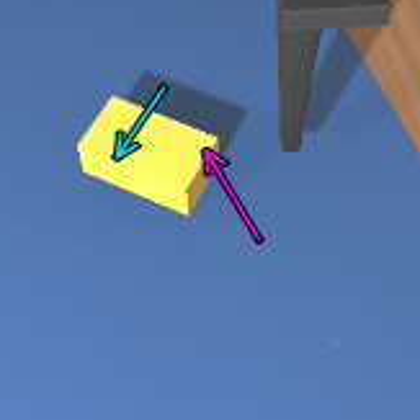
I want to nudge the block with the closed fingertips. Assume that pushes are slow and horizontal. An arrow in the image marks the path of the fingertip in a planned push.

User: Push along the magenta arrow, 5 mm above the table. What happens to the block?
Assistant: It slides, and turns counterclockwise by about 25° (seen from above).
